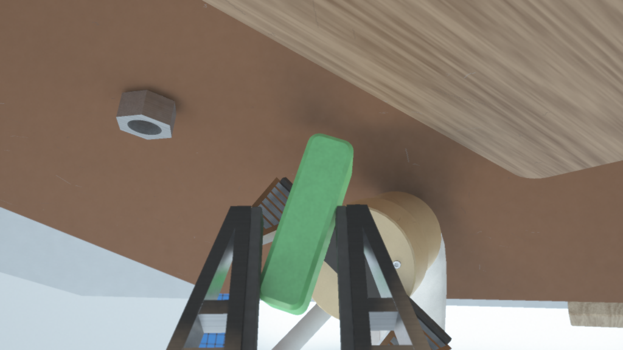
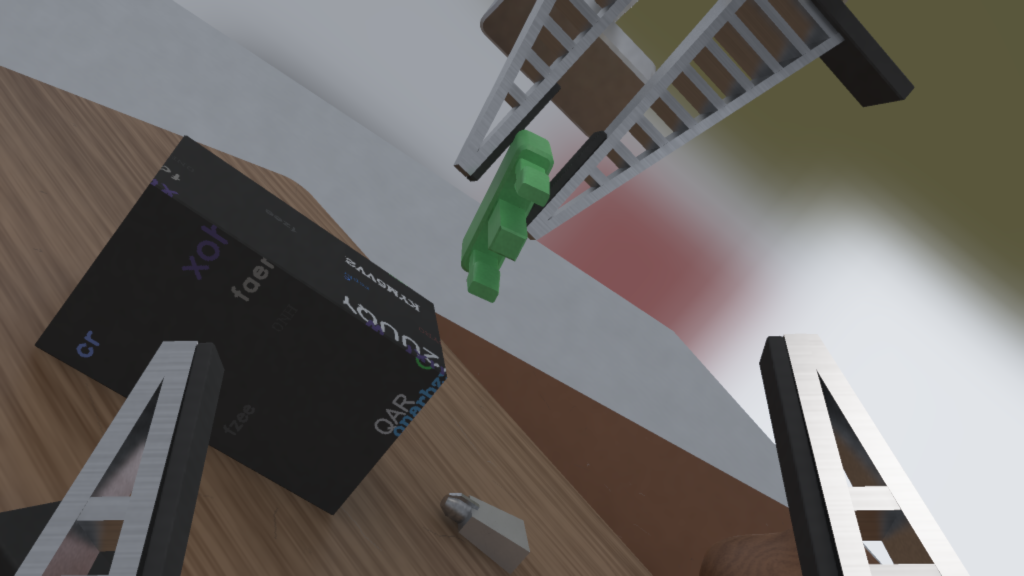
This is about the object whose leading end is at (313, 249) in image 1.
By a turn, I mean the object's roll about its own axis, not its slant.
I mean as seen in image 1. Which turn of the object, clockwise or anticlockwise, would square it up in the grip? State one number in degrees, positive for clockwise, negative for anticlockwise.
-19
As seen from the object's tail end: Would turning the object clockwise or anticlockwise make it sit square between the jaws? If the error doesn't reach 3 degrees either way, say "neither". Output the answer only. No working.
anticlockwise
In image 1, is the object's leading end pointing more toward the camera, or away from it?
away
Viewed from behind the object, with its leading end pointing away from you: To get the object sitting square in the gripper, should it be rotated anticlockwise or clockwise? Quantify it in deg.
anticlockwise, 19 degrees
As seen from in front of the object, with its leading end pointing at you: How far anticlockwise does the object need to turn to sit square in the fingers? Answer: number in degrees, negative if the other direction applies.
-19
